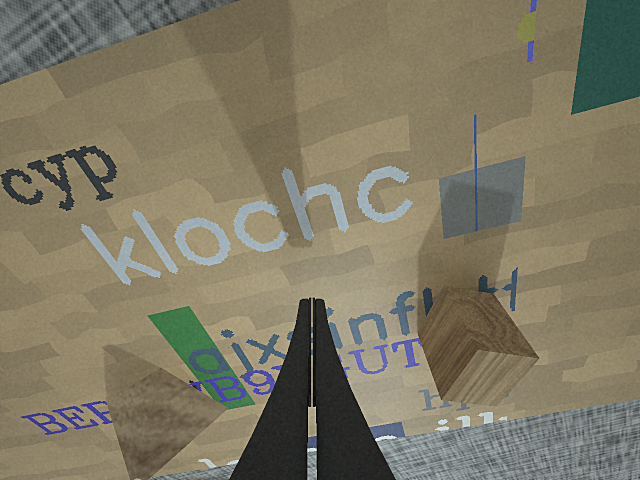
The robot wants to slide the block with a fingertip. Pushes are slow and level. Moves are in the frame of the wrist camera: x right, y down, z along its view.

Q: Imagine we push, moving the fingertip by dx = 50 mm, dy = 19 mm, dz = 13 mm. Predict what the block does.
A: It slides, and turns counterclockwise by about 20° (seen from above).

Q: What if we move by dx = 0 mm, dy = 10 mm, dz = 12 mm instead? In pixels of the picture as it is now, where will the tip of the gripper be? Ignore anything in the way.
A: (312, 323)

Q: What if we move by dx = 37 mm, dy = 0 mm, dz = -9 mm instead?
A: (425, 308)

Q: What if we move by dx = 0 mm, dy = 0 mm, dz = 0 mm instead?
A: (312, 302)
